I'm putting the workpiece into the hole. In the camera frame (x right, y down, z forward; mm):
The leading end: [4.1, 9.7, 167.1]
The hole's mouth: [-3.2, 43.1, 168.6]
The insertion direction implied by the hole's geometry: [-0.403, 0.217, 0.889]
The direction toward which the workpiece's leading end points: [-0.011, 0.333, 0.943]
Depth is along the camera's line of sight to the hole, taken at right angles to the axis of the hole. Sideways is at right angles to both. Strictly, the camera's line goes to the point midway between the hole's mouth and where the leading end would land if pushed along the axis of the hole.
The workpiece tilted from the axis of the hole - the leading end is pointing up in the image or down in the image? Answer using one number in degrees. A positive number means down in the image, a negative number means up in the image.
10

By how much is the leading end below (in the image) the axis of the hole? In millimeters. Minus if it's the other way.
-30.9

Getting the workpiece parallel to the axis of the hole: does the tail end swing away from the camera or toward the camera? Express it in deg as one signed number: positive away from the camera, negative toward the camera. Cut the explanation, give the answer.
22

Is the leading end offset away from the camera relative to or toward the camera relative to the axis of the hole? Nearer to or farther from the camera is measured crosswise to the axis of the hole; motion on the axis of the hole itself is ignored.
Away
